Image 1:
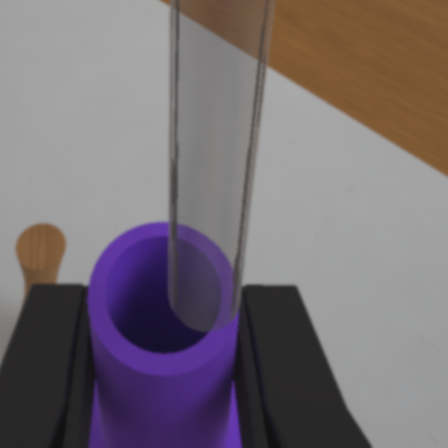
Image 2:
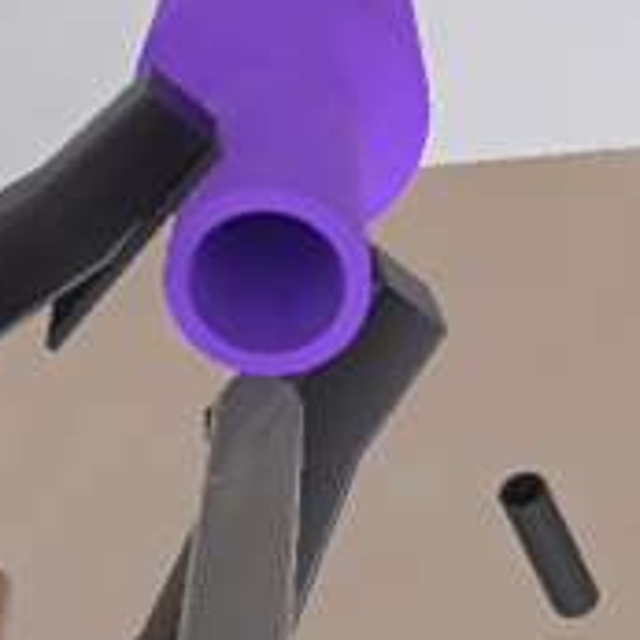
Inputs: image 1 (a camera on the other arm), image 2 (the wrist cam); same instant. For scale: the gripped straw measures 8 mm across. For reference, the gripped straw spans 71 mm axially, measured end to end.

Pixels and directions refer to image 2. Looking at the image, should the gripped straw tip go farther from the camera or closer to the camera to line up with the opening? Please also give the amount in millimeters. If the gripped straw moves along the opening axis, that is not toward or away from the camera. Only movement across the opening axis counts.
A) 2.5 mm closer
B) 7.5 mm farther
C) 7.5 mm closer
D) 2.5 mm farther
C

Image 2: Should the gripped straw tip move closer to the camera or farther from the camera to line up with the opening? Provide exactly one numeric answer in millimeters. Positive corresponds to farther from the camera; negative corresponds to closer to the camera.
-7.5

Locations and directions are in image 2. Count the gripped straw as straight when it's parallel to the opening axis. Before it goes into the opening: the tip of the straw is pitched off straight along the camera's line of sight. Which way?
Toward the lens

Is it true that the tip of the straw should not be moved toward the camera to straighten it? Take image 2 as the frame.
Yes
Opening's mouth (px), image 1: [163, 289]
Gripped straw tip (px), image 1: [203, 292]
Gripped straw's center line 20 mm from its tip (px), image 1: [211, 170]
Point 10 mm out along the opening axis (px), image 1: [162, 238]
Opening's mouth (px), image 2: [266, 283]
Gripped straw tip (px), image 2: [258, 410]
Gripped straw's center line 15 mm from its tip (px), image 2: [246, 524]
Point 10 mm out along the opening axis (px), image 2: [261, 340]
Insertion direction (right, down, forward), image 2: [0.10, -0.29, 0.95]
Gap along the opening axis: 9.2 mm
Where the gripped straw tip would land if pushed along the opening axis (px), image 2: [262, 354]
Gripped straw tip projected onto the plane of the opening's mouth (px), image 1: [202, 340]

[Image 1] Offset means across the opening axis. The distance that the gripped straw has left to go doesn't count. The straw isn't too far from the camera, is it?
No, it isn't.

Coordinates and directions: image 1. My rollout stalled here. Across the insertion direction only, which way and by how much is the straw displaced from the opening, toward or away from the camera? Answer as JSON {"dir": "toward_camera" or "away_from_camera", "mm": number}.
{"dir": "toward_camera", "mm": 5.7}
